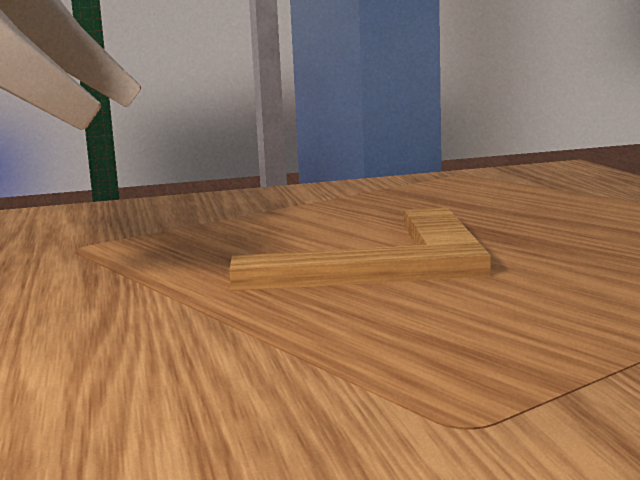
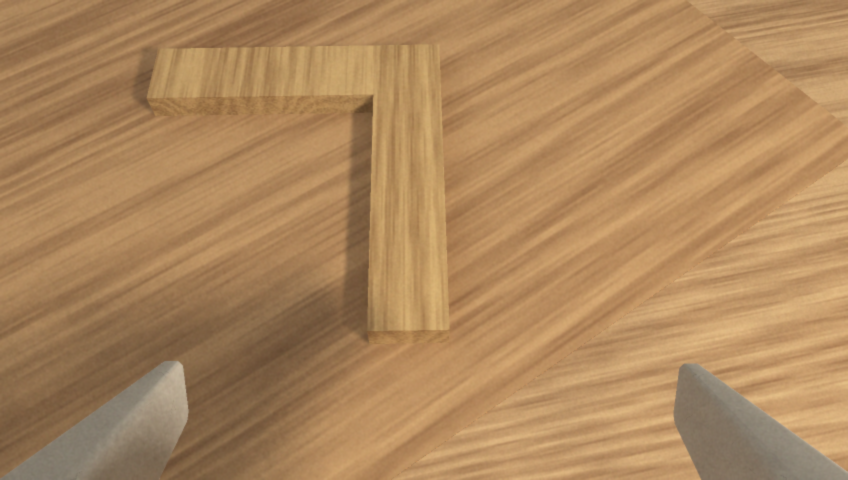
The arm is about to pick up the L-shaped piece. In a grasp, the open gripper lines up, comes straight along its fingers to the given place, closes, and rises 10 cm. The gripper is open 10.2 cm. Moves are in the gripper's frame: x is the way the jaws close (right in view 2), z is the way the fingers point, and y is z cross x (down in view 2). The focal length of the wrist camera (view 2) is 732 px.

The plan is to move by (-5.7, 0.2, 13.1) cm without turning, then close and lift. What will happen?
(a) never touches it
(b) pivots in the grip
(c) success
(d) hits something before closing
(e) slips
d
